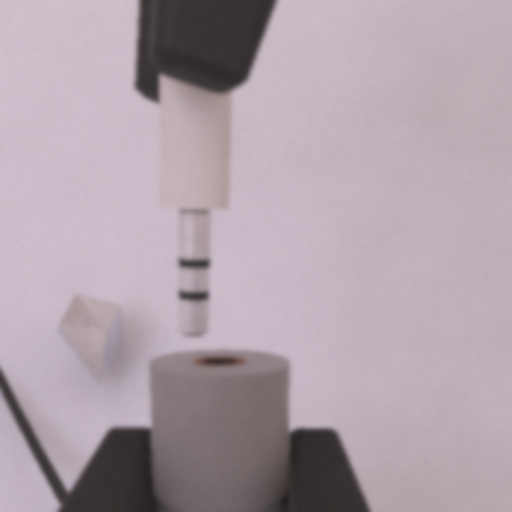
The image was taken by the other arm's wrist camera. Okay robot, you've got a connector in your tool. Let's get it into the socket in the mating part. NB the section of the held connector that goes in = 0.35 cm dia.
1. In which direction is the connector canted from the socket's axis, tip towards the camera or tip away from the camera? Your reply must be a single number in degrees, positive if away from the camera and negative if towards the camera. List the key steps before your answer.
Tip at (193, 334)
20 mm back along its center line: (195, 146)
If it were straight, that would be at (189, 147)
The difference has a component of 2.4 px towards the camera
At about 1.11 px/mm, that's 2.4 / 1.11 = 2.2 mm
Its tail end leans asin(2.2 / 20) = 6° that way, so its tip points away from the camera
=> 6
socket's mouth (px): (220, 361)
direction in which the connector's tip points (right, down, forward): [-0.05, 0.94, 0.35]
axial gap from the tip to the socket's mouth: 2.8 mm
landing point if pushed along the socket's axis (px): (193, 358)
